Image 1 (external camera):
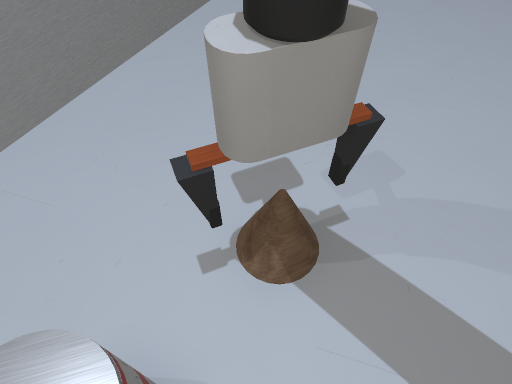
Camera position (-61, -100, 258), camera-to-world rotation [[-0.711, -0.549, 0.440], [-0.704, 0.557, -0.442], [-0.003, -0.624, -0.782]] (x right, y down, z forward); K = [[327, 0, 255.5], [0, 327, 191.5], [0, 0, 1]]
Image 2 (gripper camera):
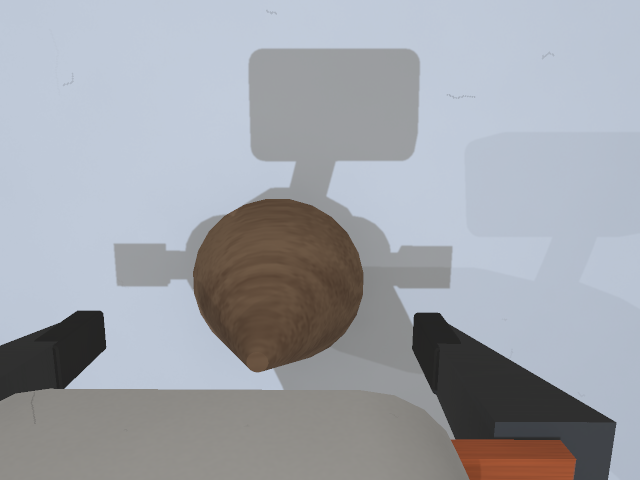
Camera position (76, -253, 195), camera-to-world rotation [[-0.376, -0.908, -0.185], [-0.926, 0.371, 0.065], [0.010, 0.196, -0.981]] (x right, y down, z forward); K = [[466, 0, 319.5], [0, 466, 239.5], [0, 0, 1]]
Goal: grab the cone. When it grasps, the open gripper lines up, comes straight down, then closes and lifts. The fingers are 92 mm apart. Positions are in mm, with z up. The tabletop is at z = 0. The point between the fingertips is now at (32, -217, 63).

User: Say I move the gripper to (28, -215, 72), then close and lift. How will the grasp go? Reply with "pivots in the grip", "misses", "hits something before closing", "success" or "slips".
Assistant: success

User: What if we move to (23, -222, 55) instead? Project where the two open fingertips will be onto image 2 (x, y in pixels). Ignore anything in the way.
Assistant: (142, 341) and (430, 343)

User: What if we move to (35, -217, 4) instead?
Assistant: (164, 270) and (382, 272)
